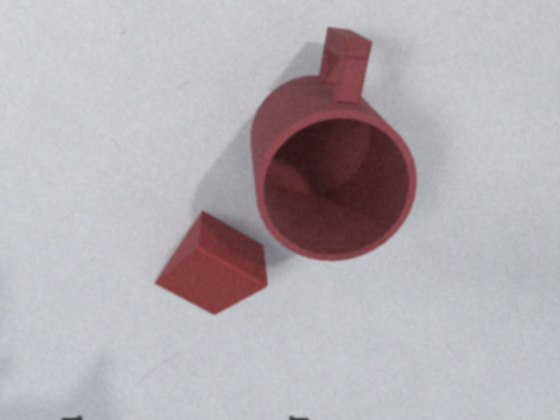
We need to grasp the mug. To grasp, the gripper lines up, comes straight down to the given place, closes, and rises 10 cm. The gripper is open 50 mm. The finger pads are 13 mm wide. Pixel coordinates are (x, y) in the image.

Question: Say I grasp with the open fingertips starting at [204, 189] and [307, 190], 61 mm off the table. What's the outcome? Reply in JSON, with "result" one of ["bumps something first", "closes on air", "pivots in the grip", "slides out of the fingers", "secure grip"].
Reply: {"result": "secure grip"}
